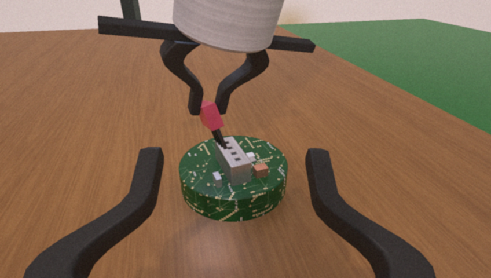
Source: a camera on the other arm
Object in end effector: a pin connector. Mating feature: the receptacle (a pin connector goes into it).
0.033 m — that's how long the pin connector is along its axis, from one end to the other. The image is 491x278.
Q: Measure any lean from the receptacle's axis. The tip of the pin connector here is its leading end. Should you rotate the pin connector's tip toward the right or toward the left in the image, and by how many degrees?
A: Toward the left, 20°
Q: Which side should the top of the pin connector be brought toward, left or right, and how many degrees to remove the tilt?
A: Right, 20°
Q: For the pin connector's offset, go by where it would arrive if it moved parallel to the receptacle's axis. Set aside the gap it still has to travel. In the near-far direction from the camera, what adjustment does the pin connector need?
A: Move it farther from the camera.
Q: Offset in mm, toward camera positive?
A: 2 mm
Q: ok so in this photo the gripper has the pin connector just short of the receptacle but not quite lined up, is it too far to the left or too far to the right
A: too far to the left
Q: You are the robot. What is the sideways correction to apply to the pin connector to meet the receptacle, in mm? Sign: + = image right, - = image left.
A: +7 mm
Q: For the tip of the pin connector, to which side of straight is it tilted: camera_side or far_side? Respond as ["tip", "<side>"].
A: ["tip", "camera_side"]
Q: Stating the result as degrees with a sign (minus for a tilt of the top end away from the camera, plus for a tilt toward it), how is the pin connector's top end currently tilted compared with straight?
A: -15°
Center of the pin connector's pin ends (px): (221, 145)
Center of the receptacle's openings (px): (231, 150)
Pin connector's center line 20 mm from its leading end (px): (210, 120)
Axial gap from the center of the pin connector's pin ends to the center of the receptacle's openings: 6 mm
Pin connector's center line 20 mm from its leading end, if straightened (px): (220, 120)
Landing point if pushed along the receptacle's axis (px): (221, 152)
